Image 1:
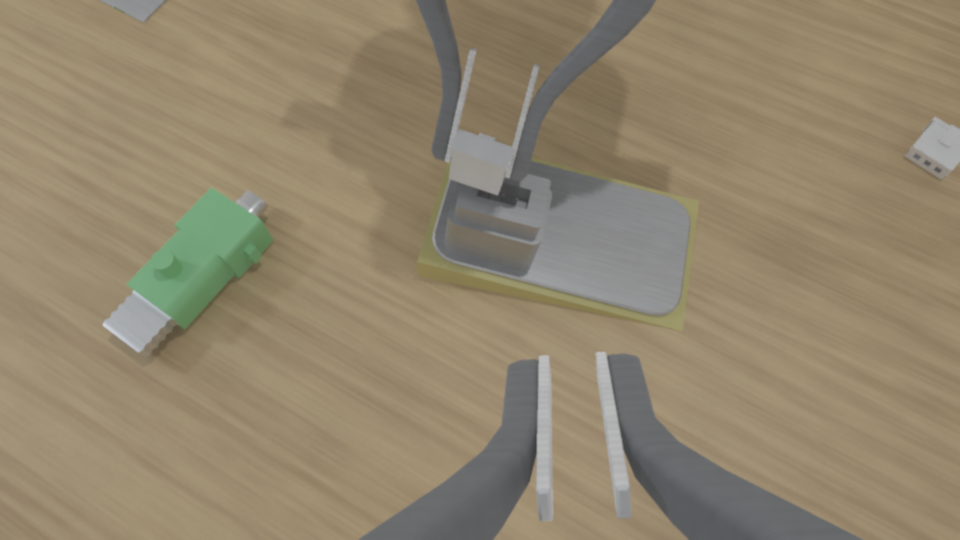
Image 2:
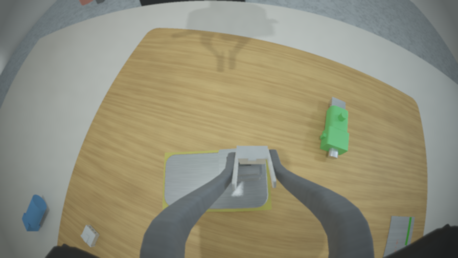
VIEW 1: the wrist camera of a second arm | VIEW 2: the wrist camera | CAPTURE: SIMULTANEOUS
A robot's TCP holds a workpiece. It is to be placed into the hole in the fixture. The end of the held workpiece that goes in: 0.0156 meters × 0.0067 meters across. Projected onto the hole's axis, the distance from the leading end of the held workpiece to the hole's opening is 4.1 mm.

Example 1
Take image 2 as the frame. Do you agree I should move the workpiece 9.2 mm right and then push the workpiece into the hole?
Not yet. That move goes the wrong way. Turn the workpiece 4° counterclockwise, as seen from its tail end. Move the workpiece 9.2 mm left. Then guide it straight in.
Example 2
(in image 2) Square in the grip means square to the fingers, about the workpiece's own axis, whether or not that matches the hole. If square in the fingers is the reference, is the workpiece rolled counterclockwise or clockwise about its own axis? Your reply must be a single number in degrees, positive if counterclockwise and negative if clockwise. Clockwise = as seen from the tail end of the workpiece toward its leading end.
-4
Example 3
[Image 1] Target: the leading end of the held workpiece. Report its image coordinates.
(476, 178)
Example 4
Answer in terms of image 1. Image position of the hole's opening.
(504, 193)
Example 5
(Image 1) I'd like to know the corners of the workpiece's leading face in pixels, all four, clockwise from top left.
(455, 161), (504, 177), (497, 195), (448, 179)
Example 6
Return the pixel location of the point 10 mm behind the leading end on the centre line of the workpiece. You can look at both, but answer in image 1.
(480, 161)
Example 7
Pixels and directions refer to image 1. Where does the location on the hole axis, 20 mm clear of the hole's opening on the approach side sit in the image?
(513, 158)
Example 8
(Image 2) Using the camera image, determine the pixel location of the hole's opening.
(238, 161)
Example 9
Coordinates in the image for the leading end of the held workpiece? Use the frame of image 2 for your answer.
(252, 159)
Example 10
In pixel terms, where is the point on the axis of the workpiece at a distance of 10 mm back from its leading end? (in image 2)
(252, 155)
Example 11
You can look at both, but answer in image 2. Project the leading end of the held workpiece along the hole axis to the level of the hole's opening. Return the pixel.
(252, 160)
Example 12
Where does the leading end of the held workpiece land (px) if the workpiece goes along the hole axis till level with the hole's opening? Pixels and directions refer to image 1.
(475, 185)
